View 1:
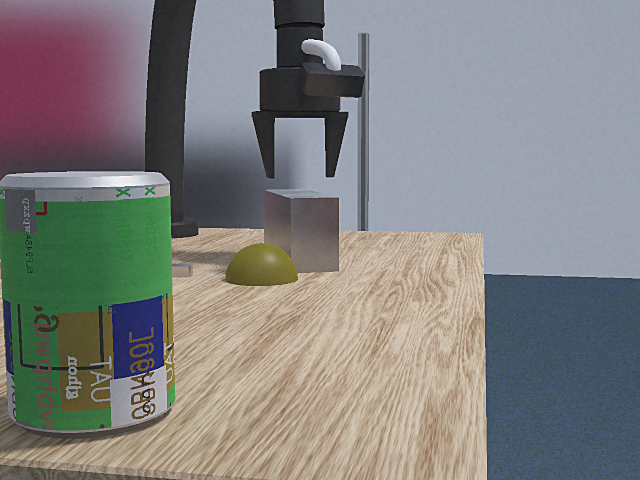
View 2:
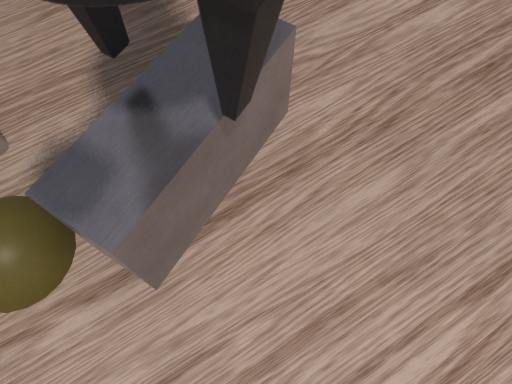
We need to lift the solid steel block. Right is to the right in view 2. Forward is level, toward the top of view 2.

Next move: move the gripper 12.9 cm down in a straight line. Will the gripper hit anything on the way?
Yes.
